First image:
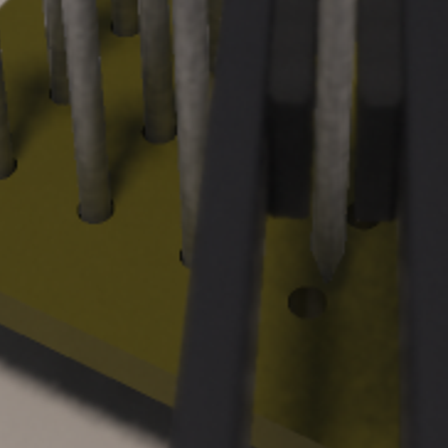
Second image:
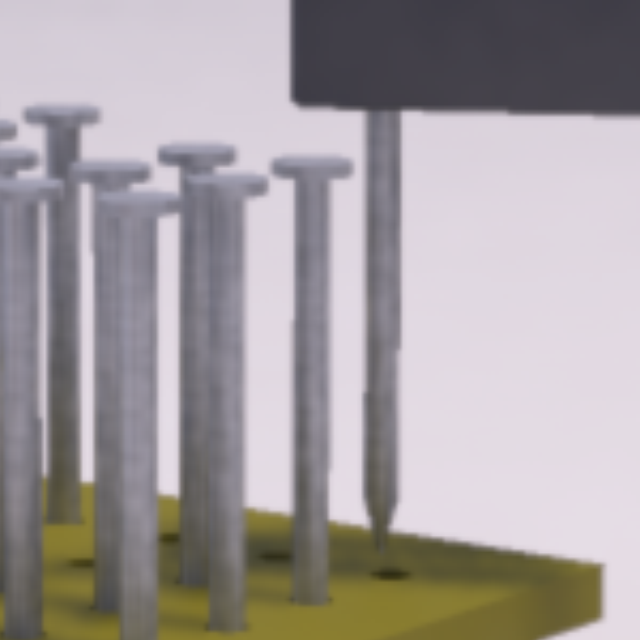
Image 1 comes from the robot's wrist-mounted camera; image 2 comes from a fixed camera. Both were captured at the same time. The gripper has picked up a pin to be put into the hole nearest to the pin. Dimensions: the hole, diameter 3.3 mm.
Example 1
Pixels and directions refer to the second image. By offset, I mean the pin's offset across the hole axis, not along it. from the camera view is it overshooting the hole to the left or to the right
to the left

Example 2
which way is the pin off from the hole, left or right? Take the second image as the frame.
left

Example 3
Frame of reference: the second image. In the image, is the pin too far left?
Yes

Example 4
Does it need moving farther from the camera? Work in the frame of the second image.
No.
